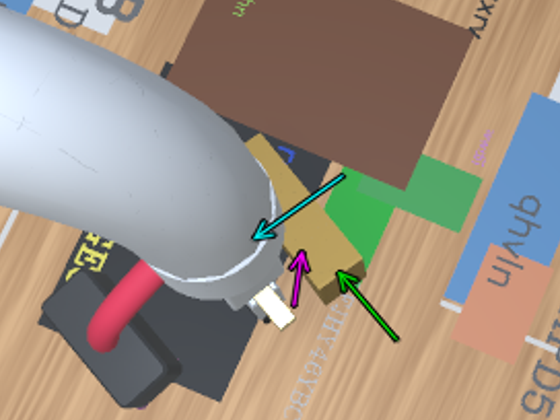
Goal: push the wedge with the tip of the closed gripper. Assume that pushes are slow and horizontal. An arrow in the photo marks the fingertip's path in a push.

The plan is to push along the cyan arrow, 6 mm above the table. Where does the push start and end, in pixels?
From [342, 176] to [255, 237]

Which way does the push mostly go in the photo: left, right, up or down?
left

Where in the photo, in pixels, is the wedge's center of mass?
[305, 233]

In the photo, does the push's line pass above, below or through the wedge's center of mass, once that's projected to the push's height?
Above it

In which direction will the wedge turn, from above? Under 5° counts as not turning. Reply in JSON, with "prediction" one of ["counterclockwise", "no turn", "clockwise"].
{"prediction": "counterclockwise"}
